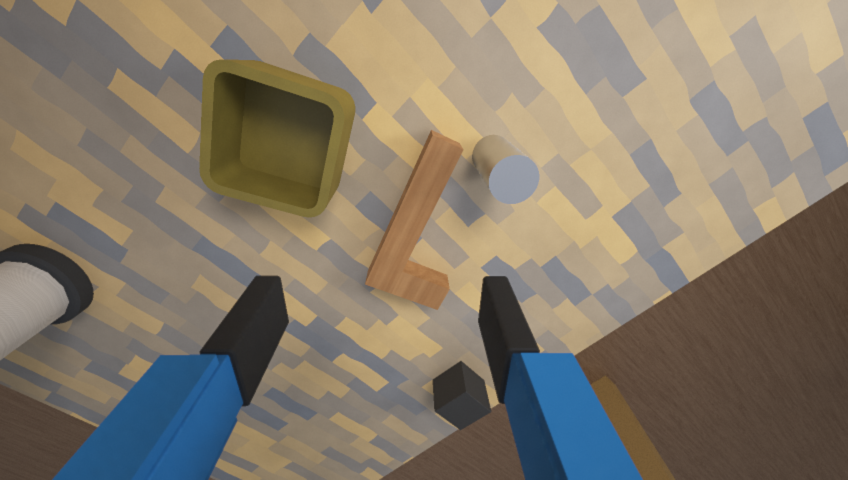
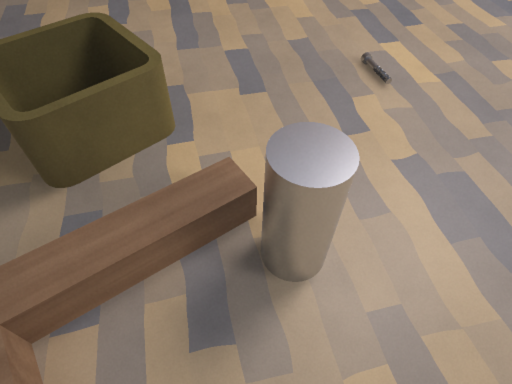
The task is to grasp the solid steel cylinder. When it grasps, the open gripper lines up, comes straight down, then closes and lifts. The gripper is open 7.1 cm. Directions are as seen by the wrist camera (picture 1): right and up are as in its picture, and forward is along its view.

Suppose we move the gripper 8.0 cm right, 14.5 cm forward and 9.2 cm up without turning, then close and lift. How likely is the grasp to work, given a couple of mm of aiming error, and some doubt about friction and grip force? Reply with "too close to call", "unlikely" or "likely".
too close to call
